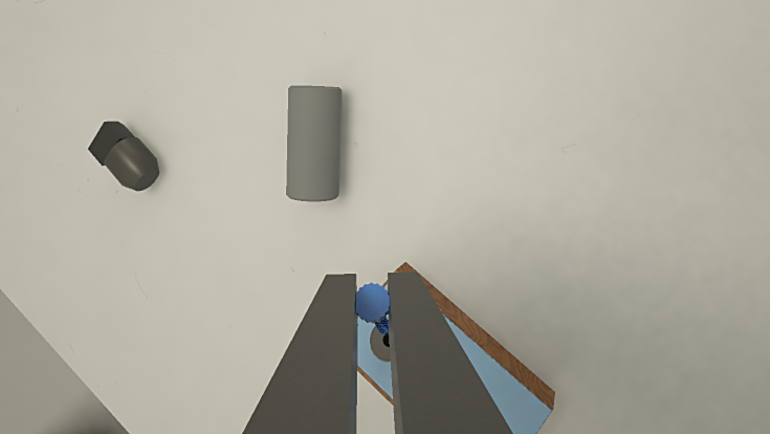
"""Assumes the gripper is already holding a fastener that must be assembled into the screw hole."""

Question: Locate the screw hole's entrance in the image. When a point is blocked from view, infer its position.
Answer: (389, 340)

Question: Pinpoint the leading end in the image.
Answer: (384, 327)

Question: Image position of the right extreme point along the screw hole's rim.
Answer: (396, 340)

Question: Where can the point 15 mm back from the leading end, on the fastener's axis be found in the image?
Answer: (377, 313)

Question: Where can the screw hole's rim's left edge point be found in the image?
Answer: (382, 340)

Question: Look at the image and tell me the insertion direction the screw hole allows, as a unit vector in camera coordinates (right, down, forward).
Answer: [-0.01, 0.40, 0.92]

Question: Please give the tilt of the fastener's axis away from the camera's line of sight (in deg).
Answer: 12 degrees

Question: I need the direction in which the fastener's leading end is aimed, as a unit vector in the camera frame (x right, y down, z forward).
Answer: [0.10, 0.50, 0.86]

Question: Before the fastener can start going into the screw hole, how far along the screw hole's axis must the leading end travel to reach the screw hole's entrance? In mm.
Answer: Unclear from nearly end-on: roughly 42 to 61 mm. A side view would help.

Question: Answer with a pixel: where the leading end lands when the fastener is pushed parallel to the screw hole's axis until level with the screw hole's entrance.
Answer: (381, 340)

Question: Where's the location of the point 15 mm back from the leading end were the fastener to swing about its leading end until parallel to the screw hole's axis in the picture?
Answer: (385, 321)

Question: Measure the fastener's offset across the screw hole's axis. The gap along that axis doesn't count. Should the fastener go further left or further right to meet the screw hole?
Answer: right

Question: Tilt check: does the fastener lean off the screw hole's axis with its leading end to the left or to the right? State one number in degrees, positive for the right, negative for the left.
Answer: +7

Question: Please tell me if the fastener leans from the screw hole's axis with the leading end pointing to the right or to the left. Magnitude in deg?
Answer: Right, 7 degrees

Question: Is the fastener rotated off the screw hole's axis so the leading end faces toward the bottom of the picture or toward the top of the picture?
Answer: Down

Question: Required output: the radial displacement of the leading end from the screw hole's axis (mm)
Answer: 2.6 mm
